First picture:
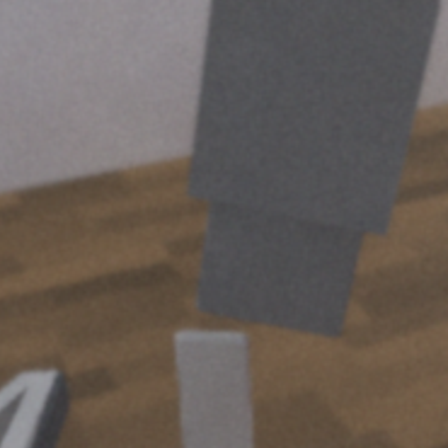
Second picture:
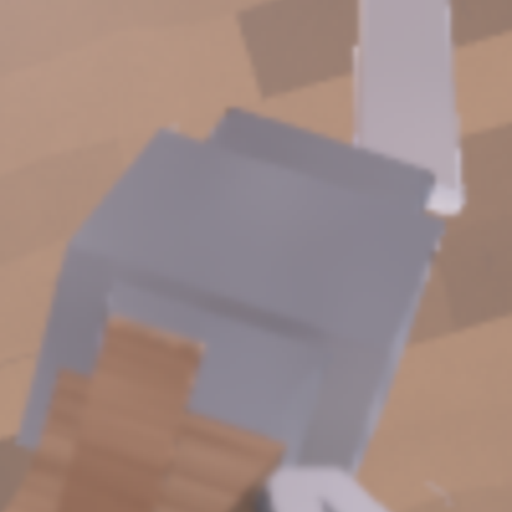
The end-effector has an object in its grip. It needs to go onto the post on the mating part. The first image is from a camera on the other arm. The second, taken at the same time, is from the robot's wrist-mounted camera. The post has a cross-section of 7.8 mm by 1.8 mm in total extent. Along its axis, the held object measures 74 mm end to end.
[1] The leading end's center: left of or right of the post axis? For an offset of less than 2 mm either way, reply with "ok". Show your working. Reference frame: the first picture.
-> Leading end at (272, 302), post at (211, 333)
Gap along the axis ≈ 4.0 mm
Pushed straight on, it lands at (273, 334)
Its miss has a component of 61.4 px right
Scale that way ≈ 9.5 px/mm
Offset = 61.4 / 9.5 = 6.5 mm
So: Right

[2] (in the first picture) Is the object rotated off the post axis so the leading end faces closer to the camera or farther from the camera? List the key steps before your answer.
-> If it were straight, the object would be seen about 58° from end-on
It's seen about 57° from end-on
Its back end leans 58 - 57 = 1° closer to the camera, so its leading end points farther from the camera
So: Farther

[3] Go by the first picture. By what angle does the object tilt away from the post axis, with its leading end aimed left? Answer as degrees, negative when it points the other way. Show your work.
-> Leading end at (272, 302)
30 mm back along its center line: (323, 25)
If it were straight, that would be at (266, 18)
The difference has a component of 55.6 px right
At about 11.17 px/mm, that's 55.6 / 11.17 = 5.0 mm
Its back end leans asin(5.0 / 30) = 10° that way, so its leading end points left
So: 10

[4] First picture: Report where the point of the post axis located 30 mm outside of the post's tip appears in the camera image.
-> (196, 59)

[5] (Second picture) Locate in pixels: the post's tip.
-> (408, 193)

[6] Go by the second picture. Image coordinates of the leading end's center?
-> (315, 197)

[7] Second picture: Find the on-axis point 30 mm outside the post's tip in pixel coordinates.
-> (412, 378)

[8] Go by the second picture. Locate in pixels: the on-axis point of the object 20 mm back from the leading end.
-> (255, 299)

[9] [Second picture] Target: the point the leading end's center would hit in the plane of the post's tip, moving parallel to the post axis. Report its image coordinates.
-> (316, 176)
